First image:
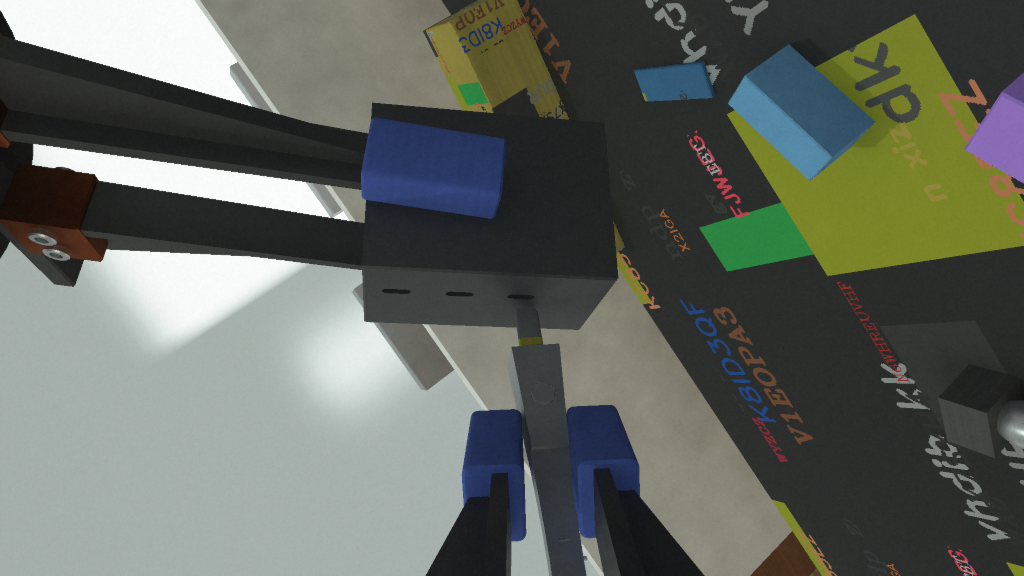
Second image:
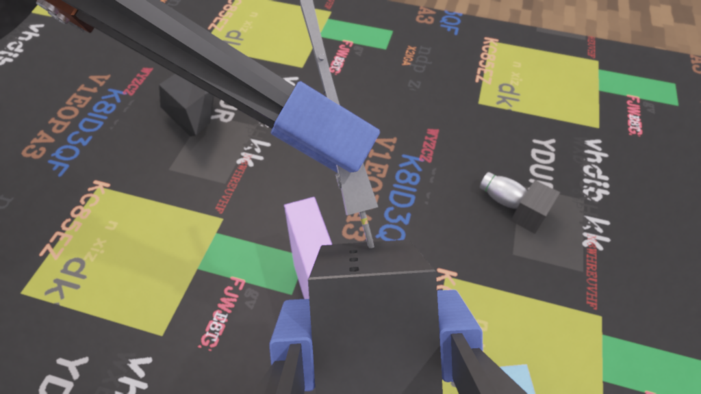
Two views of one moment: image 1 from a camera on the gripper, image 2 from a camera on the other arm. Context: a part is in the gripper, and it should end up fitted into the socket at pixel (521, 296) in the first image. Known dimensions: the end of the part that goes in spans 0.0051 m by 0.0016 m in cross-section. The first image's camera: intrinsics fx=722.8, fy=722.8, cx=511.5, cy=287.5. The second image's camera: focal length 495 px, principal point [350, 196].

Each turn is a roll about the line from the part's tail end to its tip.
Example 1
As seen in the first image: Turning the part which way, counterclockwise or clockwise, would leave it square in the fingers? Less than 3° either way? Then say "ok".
Counterclockwise
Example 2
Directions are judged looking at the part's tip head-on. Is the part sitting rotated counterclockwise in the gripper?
Yes
